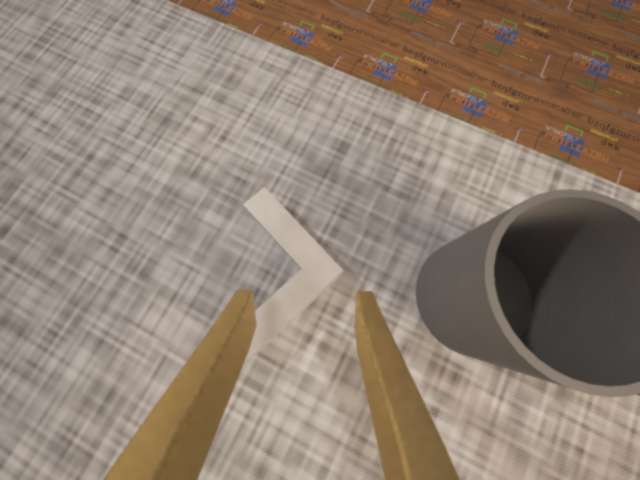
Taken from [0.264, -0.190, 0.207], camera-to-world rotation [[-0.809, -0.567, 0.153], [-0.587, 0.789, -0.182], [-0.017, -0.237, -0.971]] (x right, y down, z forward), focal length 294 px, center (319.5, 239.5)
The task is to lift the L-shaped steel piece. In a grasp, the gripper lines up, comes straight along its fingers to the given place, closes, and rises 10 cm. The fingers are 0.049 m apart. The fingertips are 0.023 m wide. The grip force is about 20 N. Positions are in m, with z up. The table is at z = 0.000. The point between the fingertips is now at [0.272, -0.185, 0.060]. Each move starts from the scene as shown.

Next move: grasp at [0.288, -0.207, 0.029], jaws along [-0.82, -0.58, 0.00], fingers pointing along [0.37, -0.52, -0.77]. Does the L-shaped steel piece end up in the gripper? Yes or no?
No

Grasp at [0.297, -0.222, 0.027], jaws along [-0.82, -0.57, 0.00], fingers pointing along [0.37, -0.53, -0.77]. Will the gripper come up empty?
Yes.

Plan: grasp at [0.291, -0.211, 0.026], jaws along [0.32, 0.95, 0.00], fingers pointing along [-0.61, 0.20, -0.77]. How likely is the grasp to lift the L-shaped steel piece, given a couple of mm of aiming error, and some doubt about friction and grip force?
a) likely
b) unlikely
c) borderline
a

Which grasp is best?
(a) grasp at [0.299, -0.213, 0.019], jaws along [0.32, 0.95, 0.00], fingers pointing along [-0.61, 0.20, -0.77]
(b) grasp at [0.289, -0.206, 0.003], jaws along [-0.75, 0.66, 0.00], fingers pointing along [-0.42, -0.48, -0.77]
(a)

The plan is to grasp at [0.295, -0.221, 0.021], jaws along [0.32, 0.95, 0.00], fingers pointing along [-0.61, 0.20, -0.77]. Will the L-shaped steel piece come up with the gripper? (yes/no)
yes

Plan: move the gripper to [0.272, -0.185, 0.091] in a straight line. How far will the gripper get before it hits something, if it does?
All the way

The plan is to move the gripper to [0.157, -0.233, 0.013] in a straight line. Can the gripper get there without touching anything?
No.

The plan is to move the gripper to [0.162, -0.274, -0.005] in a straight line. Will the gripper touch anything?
Yes.
